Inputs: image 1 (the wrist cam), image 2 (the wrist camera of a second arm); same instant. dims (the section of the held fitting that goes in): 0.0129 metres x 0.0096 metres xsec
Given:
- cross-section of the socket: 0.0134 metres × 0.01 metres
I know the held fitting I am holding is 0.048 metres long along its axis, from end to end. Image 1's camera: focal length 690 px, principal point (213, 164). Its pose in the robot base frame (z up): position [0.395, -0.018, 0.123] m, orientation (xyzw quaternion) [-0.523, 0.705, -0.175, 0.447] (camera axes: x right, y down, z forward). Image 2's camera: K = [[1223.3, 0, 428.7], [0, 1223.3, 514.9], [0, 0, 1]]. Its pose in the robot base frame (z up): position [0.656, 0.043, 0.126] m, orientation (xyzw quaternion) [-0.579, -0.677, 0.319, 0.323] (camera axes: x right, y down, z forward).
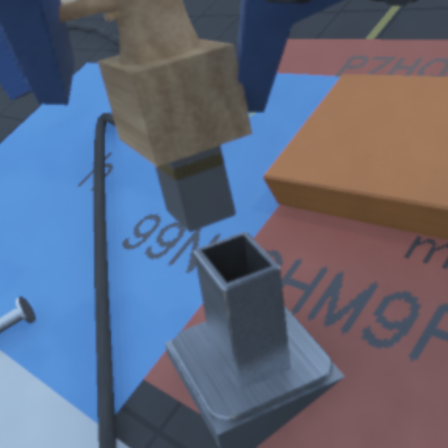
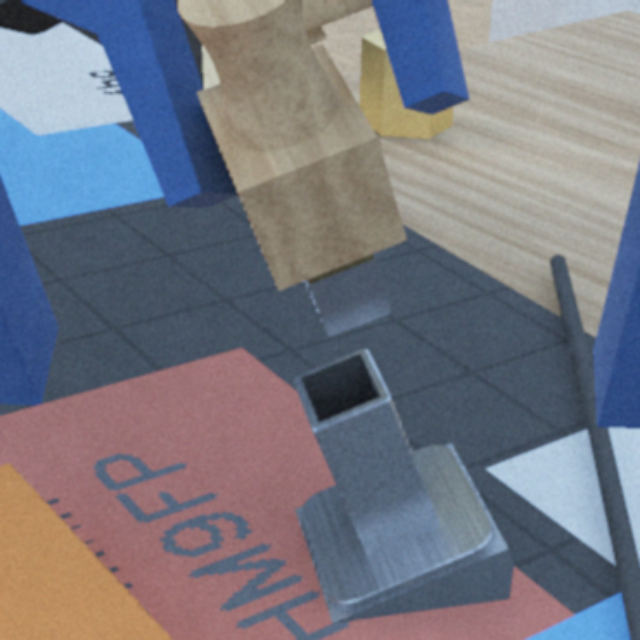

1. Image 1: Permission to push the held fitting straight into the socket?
Not yet. Swing the held fitting's back end 4° right and 10° closer to the camera, pivoting on its tip. Move the held fitting 5.4 mm right and 2.5 mm farther from the camera. Then guide it straight in.

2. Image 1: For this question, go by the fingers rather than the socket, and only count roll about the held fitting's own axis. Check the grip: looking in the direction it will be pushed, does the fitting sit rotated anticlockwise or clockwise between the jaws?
It sits rotated anticlockwise between the jaws.

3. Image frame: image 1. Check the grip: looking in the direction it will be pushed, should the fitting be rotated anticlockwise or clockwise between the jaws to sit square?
It should be rotated clockwise between the jaws.

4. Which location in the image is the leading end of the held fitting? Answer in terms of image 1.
(200, 214)

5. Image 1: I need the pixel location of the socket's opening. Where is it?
(235, 257)

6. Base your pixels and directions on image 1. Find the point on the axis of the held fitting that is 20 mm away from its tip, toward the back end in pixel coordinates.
(176, 115)

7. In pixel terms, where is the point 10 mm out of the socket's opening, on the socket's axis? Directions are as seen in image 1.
(229, 216)

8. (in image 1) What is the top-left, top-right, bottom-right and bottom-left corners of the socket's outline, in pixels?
(200, 250), (243, 234), (272, 266), (226, 283)

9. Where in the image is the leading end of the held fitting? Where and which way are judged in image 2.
(347, 299)

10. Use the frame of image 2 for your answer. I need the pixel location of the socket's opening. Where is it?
(340, 387)

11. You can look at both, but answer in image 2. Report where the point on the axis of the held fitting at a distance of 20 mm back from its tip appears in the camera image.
(308, 188)

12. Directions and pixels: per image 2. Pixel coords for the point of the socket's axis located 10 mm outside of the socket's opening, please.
(317, 333)

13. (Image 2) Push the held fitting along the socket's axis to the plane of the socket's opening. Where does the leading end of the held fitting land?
(375, 370)

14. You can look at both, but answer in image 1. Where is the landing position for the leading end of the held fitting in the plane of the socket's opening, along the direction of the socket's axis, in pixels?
(210, 269)
